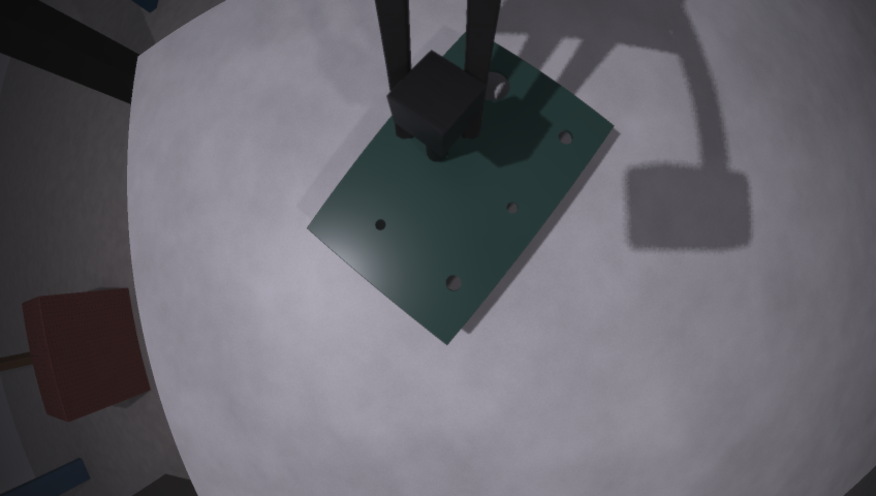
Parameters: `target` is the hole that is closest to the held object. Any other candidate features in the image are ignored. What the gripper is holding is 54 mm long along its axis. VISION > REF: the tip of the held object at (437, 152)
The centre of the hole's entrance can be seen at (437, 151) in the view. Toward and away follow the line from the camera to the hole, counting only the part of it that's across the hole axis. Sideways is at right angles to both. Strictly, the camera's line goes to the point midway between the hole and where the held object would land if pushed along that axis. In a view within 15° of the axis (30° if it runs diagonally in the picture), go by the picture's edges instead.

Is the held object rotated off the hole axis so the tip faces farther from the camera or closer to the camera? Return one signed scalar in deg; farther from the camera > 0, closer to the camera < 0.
-1
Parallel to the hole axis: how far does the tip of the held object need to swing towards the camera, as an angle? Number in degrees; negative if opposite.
-1
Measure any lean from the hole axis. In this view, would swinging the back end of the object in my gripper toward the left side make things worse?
No
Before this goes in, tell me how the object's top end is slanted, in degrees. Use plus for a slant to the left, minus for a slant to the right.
-7°
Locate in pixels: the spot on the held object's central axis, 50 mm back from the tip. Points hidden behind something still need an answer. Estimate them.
(436, 95)
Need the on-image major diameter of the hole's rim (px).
22 px
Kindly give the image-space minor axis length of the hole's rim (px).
21 px
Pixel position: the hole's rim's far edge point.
(433, 141)
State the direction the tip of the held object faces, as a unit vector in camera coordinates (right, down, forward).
[0.00, 0.07, 1.00]
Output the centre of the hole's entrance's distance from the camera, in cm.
15.3 cm
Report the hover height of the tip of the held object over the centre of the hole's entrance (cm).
0.20 cm
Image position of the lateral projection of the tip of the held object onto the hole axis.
(436, 150)
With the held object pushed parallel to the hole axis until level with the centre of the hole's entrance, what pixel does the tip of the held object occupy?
(437, 153)
